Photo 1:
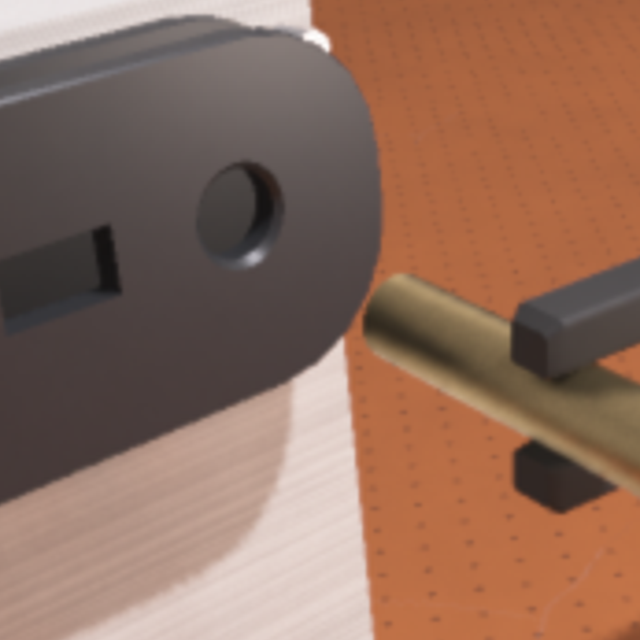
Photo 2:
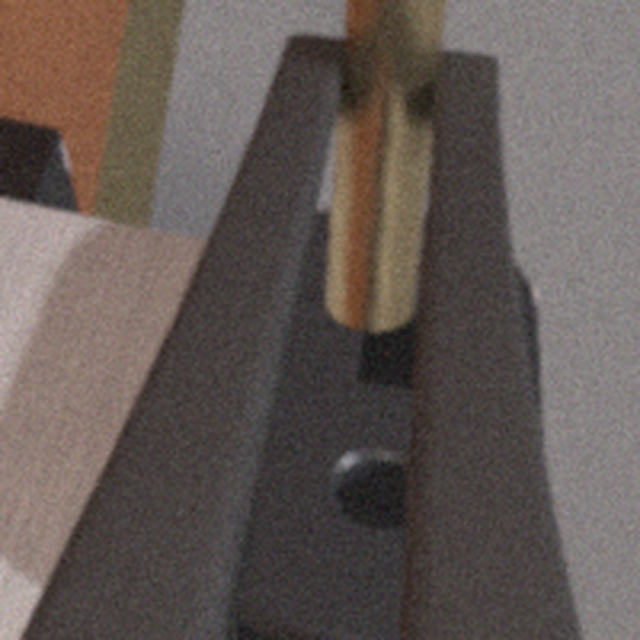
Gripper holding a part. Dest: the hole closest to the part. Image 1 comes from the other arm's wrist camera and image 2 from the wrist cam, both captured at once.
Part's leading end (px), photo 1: (398, 316)
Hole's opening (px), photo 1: (241, 216)
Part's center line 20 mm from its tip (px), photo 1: (522, 379)
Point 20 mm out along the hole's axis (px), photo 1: (355, 254)
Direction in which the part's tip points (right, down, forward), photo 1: [-0.64, -0.37, 0.68]
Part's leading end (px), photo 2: (369, 302)
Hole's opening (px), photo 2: (380, 488)
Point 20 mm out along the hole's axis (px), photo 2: (398, 379)
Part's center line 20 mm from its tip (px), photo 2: (383, 142)
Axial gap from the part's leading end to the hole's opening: 29 mm
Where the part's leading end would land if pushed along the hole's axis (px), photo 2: (347, 469)
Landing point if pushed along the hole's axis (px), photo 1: (229, 255)
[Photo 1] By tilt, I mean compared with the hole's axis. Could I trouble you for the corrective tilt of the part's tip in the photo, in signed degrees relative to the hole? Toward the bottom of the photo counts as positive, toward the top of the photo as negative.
+5°
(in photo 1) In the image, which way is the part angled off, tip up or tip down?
Tip up
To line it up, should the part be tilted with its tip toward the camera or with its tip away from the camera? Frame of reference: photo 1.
Tilt it 3° with its tip toward the camera.
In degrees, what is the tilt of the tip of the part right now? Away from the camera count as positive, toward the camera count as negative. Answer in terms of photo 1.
+3°
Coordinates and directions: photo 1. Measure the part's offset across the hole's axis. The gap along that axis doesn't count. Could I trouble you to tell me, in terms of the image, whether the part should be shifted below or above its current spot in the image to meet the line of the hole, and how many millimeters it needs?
Above, 5 mm
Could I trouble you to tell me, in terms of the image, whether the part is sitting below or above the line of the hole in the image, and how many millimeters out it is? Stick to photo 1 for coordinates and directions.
Below, 5 mm
